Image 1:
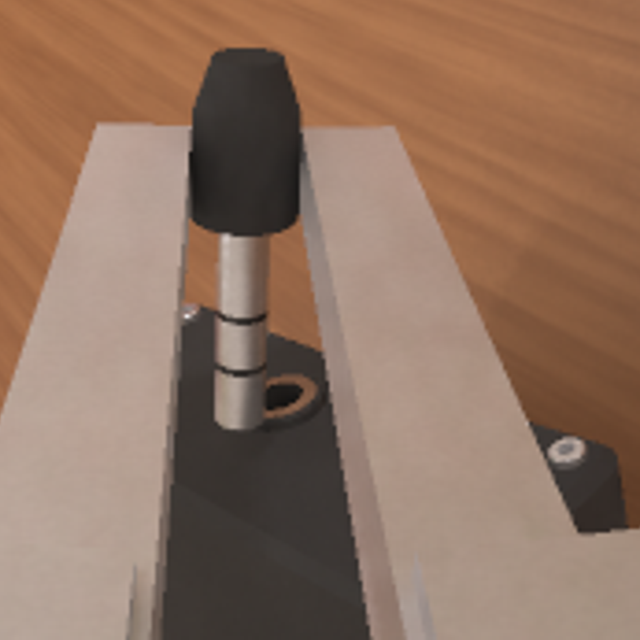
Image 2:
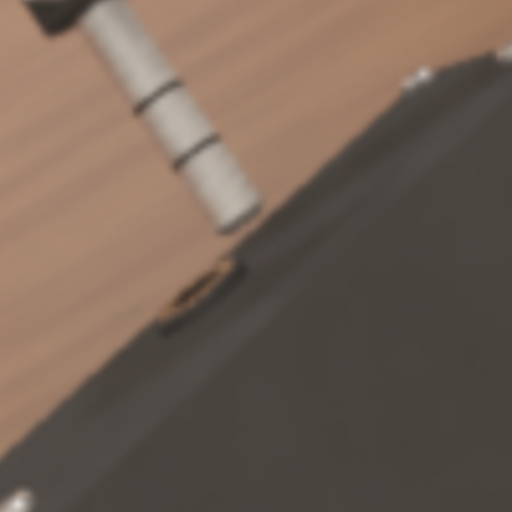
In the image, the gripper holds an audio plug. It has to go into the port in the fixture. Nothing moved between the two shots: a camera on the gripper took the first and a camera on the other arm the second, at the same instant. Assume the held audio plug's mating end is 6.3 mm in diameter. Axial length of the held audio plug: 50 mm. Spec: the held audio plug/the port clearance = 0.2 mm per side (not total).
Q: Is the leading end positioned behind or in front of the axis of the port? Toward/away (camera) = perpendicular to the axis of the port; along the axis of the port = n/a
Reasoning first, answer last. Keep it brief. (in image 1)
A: Image 1: leading end at x=239, y=423, port at x=279, y=396
Image 2: leading end at x=245, y=224, port at x=195, y=289
Let g be the gap along the axis, d the offset away from image 1's camera, and s the offset to the right in image 1
s ≈ -6.1 mm
In image 1 it looks -2.1 mm out along the axis: 0.85 g + 0.53 d + 0.01 s = -2.1
In image 2 it looks 8.5 mm across the axis (right is positive): -0.98 d + 0.17 s = 8.5
Solving: g = 3.7 mm, d = -9.7 mm
Answer: in front
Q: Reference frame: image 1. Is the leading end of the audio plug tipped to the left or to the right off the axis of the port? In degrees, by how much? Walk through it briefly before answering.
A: Leading end at x=239, y=423
50 mm back along its center line: x=248, y=58
If it were straight, that would be at x=133, y=73
The difference has a component of 114.6 px to the right
At about 8.59 px/mm, that's 114.6 / 8.59 = 13.3 mm
Its back end leans asin(13.3 / 50) = 15° that way, so its leading end points to the left
Answer: left, 15 degrees
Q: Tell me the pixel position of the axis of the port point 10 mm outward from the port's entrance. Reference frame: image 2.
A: x=142, y=219
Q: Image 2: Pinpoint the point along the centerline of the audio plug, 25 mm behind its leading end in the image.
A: x=119, y=40
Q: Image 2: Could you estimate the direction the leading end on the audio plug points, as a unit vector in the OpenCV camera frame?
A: [0.58, 0.79, -0.18]
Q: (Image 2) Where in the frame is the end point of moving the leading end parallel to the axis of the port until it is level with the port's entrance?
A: x=264, y=250
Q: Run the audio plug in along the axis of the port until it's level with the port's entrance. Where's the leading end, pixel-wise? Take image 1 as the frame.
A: x=246, y=445
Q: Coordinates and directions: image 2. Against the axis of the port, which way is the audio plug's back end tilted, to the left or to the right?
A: right
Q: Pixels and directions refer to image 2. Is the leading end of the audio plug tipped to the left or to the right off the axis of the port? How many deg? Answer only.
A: left, 3 degrees
